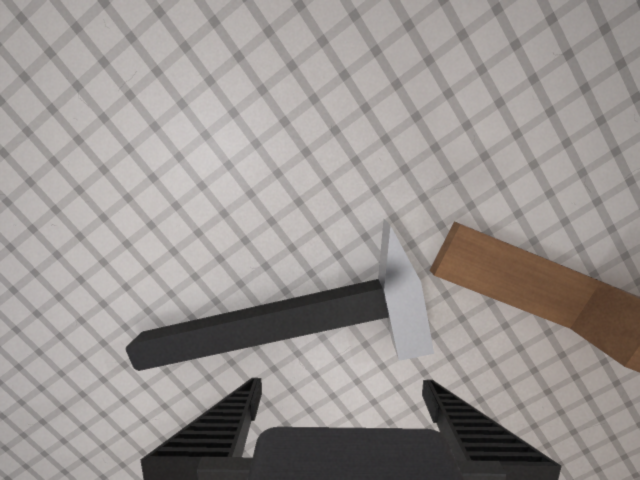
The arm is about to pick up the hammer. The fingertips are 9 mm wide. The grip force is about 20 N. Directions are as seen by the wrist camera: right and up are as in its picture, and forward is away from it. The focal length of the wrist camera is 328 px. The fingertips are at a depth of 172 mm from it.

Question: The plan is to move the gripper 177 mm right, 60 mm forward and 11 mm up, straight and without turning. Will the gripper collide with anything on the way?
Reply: Yes.
